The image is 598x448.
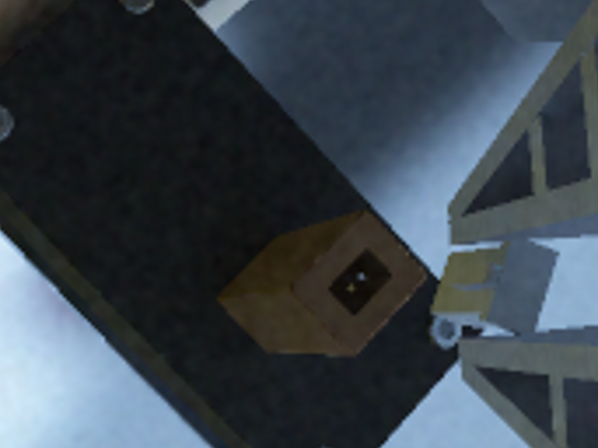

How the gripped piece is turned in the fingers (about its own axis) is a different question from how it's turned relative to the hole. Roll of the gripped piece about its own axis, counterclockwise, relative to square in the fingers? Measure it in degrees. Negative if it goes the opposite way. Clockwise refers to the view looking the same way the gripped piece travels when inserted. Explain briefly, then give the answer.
Across its tip, its midline runs from (447, 320) to (467, 258)
Square in the fingers, that would run from (460, 322) to (455, 256)
So it's rolled about 23° clockwise
Answer: -23

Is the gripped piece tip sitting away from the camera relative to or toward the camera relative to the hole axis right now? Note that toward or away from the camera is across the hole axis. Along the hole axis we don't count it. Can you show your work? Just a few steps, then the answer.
Tip at (457, 289), hole at (360, 281)
Gap along the axis ≈ 19.6 mm
Pushed straight in, it lands at (390, 296)
Its miss has a component of 28.6 px away from the camera
Scale that way ≈ 7.7 px/mm
Offset = 28.6 / 7.7 = 3.7 mm
Answer: away

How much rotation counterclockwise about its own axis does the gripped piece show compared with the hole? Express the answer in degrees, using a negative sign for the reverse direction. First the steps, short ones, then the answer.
Across its tip, its midline runs from (447, 320) to (467, 258)
Matched to the hole, that would run from (435, 312) to (479, 266)
So it's rolled about 26° counterclockwise
Answer: 26

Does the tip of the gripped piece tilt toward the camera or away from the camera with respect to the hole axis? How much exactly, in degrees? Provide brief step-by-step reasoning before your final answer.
If it were straight, the gripped piece would be seen about 25° from end-on
It's seen about 20° from end-on
Its rear end leans 25 - 20 = 5° toward the camera, so its tip points away from the camera
Answer: away, 5 deg
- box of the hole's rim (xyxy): [327, 246, 393, 317]
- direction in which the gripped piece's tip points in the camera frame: [-0.34, 0.06, 0.94]
